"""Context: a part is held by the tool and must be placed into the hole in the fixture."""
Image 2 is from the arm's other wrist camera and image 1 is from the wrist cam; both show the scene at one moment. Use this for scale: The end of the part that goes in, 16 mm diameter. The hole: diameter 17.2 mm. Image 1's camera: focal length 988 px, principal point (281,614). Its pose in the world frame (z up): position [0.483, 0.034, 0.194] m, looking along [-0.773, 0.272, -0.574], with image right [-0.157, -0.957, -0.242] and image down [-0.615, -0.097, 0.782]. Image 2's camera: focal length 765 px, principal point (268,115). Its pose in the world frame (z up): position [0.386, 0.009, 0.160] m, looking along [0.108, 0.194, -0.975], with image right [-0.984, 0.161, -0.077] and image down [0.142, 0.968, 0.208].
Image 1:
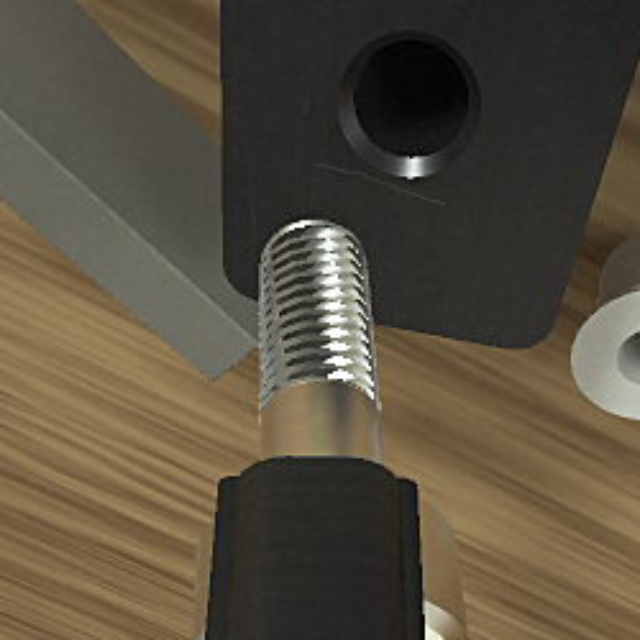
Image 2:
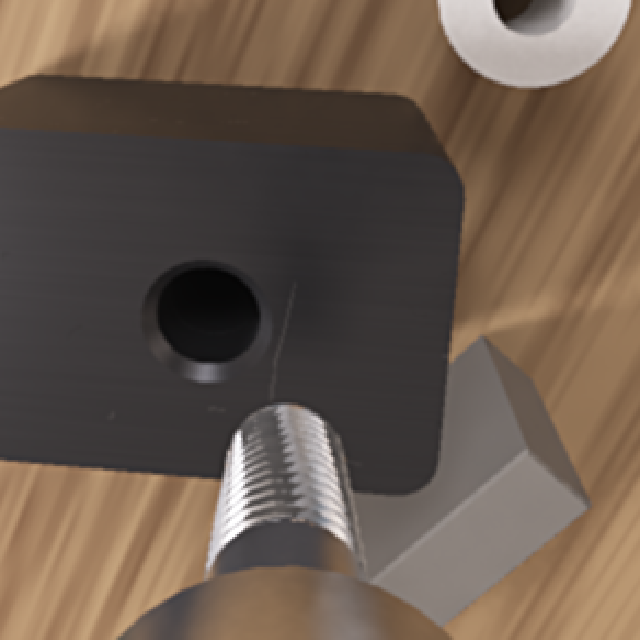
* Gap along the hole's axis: 20.4 mm
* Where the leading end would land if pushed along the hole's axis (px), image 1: (341,188)
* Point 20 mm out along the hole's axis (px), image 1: (383,180)
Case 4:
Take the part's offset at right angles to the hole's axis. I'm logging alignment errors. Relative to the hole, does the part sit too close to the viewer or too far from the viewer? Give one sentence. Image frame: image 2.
It sits too far from the viewer.
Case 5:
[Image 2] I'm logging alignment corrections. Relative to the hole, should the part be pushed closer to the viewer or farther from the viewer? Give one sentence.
It should be pushed closer to the viewer.
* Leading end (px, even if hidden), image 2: (285,460)
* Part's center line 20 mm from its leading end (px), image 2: (285,535)
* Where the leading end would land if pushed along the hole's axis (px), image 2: (292,378)
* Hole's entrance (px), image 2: (206,322)
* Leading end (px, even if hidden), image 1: (312,262)
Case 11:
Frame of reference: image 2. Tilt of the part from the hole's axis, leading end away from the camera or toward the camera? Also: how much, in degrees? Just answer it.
Away, 15 degrees
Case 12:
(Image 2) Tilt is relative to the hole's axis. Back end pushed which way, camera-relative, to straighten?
Away from the camera.
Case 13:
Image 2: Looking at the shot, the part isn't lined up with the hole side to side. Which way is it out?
Right
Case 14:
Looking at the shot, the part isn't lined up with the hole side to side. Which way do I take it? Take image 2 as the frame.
Left
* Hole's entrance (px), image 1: (408,108)
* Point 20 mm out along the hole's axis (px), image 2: (183,392)
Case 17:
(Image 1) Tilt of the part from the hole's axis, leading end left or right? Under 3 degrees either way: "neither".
Left
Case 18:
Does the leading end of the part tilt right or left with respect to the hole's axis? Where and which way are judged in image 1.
Left
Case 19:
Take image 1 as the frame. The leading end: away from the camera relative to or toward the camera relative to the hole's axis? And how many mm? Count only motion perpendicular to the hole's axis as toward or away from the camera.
Away, 15.8 mm
